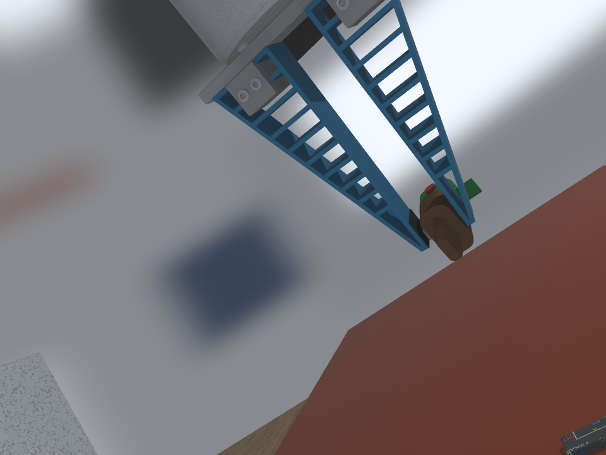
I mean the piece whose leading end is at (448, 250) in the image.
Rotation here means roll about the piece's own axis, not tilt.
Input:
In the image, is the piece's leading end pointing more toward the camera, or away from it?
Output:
toward
